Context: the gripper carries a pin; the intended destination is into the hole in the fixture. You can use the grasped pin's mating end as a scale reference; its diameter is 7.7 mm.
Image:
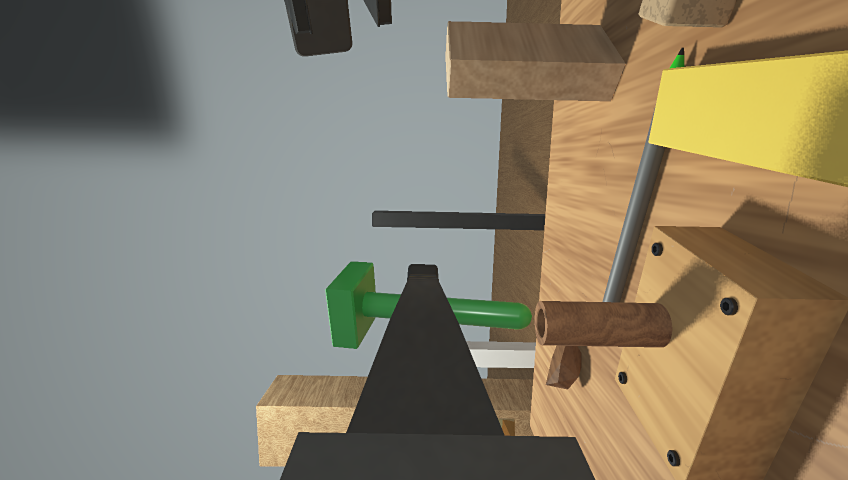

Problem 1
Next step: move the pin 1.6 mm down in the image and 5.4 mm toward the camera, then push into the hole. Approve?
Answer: Not yet. That move goes the wrong way. Swing the pin's tail end 4° down in the image and 11° toward the camera, pivoting on its tip. Move the pin 1.6 mm down in the image and 5.4 mm away from the camera. Then push it straight in.
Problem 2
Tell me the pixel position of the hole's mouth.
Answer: (540, 322)
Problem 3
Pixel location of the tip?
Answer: (531, 317)
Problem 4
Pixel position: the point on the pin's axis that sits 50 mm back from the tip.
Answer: (365, 304)
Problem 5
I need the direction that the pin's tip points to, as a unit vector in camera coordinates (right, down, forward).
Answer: [0.98, 0.04, -0.20]
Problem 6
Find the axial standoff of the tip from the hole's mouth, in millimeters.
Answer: 4.1 mm
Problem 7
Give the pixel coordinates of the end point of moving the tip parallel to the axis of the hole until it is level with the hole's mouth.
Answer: (545, 317)
